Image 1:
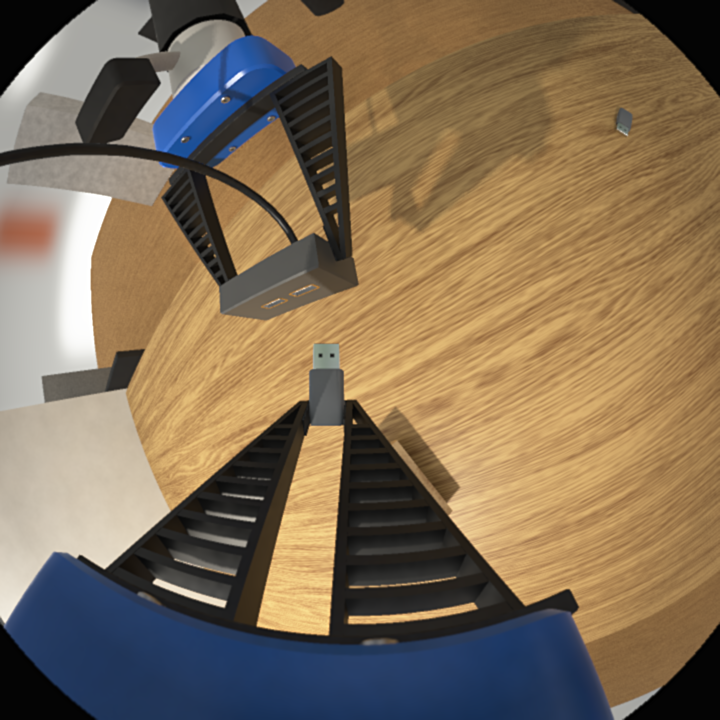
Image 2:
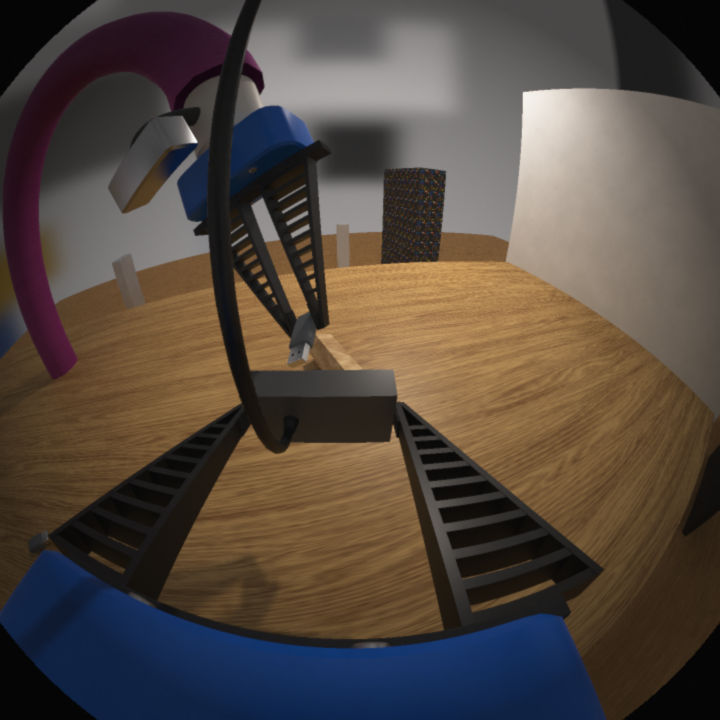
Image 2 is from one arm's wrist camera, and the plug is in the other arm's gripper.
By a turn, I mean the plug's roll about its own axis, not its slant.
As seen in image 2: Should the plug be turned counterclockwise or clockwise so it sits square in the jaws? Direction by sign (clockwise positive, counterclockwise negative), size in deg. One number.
5

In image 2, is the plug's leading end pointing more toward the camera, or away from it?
toward
